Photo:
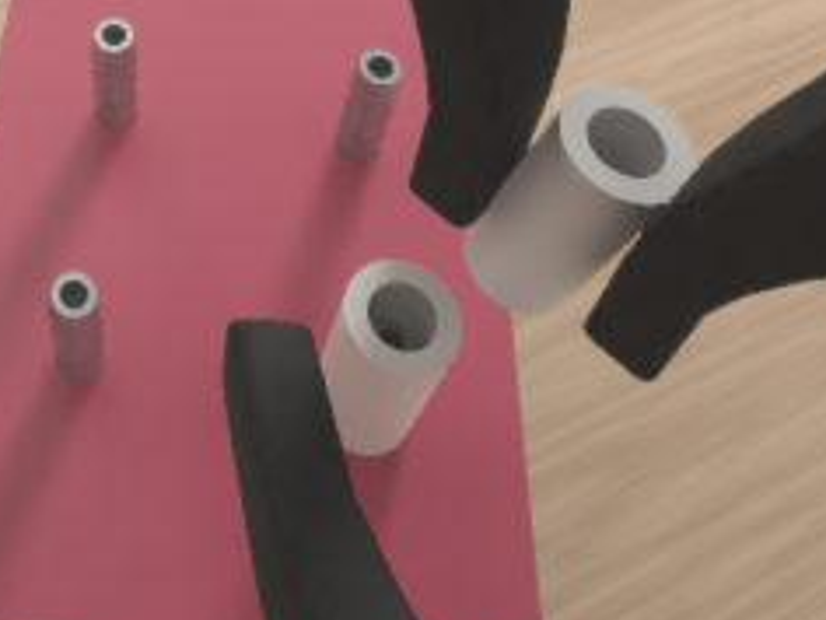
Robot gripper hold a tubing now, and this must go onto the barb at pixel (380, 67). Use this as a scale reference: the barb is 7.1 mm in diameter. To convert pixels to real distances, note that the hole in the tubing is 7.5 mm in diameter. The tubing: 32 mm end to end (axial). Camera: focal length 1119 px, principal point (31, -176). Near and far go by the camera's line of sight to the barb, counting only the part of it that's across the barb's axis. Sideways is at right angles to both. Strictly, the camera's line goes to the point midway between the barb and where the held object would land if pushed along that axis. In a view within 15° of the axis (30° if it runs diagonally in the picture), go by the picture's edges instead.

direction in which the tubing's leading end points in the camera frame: [-0.01, 0.66, 0.75]
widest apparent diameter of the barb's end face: 43 px
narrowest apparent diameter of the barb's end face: 34 px
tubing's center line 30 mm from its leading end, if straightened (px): (593, 143)
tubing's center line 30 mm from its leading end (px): (619, 149)
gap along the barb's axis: 0.002 m
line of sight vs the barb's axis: 33 degrees
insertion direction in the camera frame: [0.07, 0.68, 0.73]
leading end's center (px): (517, 261)
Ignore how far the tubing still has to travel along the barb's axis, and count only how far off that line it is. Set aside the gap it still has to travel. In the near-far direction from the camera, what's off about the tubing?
It's too near the camera.
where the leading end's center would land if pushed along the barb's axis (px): (513, 269)
